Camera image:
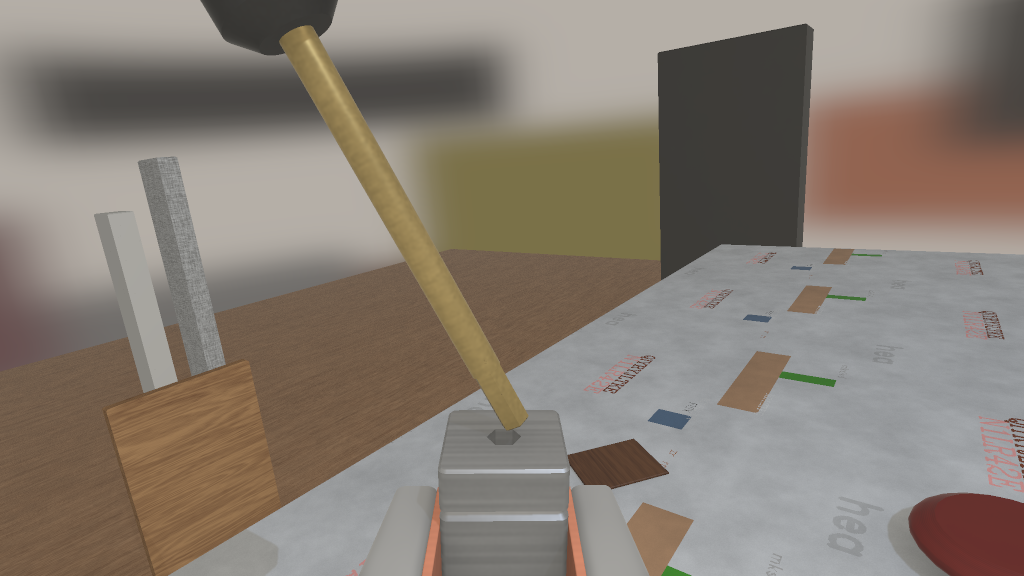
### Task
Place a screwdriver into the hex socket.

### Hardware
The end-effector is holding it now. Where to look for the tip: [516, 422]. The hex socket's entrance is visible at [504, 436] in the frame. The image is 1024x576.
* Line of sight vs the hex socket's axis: 59 degrees
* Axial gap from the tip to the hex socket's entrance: 0.002 m
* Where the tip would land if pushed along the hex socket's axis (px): [516, 435]
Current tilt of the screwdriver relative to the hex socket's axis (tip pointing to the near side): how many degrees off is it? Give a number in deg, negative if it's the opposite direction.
-1
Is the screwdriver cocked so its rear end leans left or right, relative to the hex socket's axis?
Left
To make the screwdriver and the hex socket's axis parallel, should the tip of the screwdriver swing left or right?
Left
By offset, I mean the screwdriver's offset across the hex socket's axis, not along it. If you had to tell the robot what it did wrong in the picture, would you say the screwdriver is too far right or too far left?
I'd say it's too far right.
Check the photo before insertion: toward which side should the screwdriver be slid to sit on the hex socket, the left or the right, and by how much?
The left, 2 mm
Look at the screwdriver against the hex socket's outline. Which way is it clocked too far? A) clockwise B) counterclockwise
A
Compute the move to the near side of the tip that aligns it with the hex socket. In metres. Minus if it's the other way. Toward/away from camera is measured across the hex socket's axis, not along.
0.000
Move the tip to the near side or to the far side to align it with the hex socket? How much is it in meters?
0.000 m
